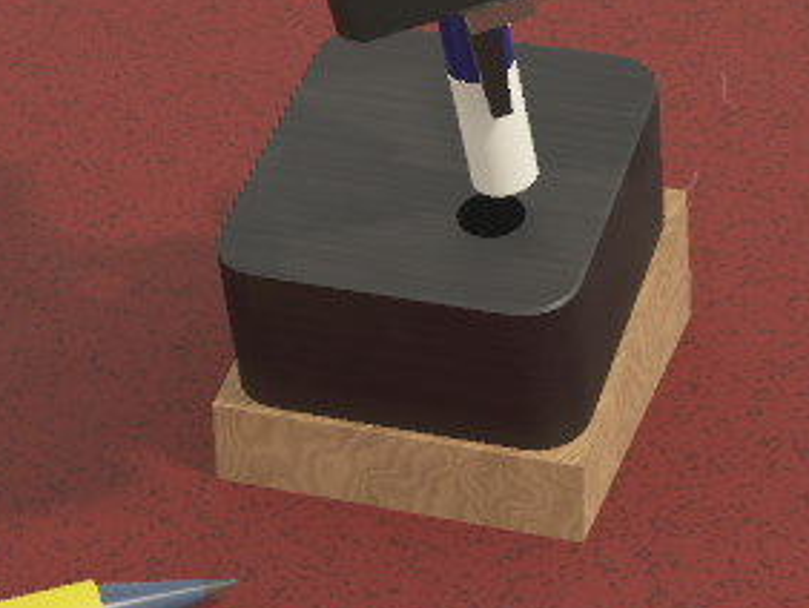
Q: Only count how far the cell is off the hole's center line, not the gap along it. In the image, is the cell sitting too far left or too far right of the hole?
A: Right

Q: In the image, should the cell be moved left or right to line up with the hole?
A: Left

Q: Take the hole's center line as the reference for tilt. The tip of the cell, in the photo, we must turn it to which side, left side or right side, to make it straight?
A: left

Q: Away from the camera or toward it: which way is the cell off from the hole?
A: away

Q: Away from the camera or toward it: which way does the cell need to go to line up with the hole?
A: toward
